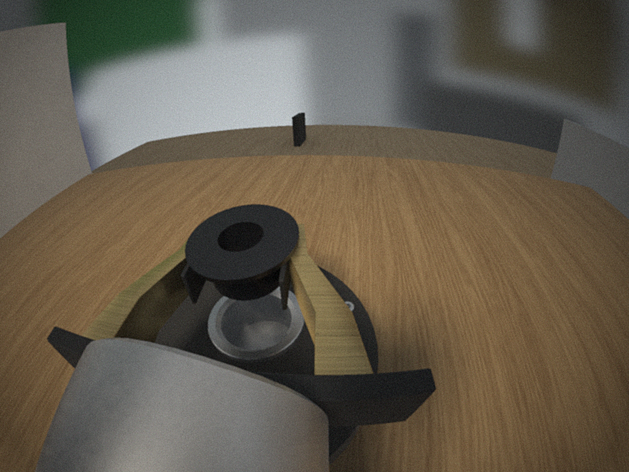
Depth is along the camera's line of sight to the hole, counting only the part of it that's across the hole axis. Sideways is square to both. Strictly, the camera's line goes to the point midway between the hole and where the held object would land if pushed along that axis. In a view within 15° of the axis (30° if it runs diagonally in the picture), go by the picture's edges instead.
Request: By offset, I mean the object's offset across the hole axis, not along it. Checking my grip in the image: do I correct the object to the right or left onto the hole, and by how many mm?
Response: Left, 3 mm
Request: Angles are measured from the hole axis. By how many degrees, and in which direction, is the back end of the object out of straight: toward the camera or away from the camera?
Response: 5°, toward the camera
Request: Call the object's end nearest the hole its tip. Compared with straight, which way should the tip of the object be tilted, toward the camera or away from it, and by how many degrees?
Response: Toward the camera, 5°
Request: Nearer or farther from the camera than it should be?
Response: farther
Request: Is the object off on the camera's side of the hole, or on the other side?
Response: the other side
